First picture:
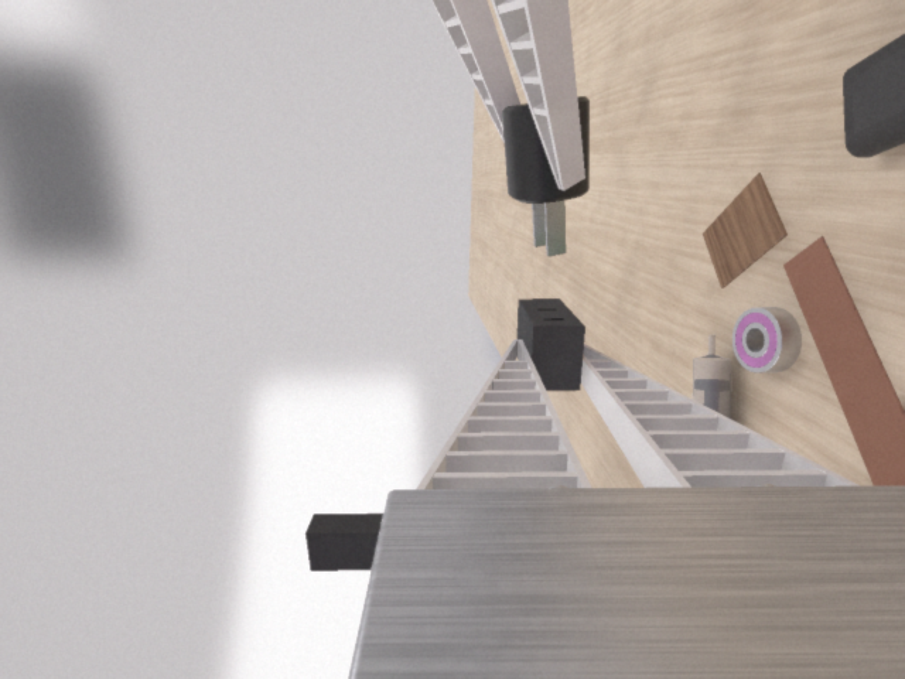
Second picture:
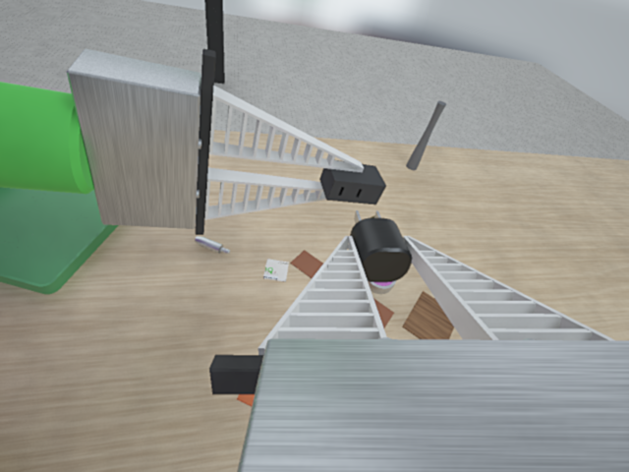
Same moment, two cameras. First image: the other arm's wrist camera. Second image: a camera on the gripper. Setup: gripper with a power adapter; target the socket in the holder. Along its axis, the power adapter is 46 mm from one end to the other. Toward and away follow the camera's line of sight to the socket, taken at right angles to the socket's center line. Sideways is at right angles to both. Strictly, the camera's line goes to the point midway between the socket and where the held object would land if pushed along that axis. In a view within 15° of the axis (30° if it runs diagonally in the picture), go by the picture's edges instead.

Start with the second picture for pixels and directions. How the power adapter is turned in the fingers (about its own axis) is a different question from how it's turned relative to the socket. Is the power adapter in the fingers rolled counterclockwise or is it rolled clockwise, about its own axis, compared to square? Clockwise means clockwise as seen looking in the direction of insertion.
clockwise

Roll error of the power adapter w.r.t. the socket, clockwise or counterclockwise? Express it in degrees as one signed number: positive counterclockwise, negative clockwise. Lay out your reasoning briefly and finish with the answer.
Across its tip, its midline runs from (354, 214) to (377, 215)
Matched to the socket, that would run from (355, 212) to (376, 216)
So it's rolled about 10° counterclockwise
Answer: 10

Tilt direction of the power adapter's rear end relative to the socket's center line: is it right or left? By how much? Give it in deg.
left, 2 degrees

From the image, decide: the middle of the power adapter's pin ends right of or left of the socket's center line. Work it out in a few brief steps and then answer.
Tip at (366, 214), socket at (350, 192)
Gap along the axis ≈ 21.9 mm
Pushed straight in, it lands at (355, 191)
Its miss has a component of 5.4 px right
Scale that way ≈ 1.55 px/mm
Offset = 5.4 / 1.55 = 3.5 mm
Answer: right

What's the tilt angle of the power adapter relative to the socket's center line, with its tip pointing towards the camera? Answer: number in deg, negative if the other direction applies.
-10

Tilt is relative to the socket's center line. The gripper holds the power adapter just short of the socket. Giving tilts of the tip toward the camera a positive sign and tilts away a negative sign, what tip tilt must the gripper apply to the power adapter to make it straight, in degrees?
+10°

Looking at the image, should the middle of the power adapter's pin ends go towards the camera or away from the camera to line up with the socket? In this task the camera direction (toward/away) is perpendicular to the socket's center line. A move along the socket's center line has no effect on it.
towards

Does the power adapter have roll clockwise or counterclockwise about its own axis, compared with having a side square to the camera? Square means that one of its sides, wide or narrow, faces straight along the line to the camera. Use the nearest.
clockwise
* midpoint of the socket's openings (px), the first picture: (550, 314)
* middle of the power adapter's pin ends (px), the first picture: (549, 250)
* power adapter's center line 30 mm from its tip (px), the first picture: (546, 158)
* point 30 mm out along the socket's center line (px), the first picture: (555, 227)
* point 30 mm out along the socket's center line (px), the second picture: (363, 224)
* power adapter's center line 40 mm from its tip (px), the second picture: (382, 259)
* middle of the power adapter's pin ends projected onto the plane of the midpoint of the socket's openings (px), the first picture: (546, 311)

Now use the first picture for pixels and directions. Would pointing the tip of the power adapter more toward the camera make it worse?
No

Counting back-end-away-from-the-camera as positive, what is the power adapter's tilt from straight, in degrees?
-10 degrees
